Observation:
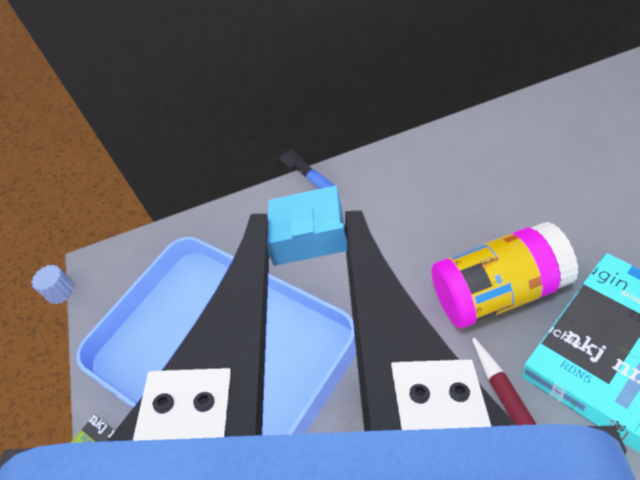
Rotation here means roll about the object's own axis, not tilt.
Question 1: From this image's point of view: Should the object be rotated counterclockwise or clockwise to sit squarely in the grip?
Clockwise
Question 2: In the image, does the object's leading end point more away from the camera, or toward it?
Away
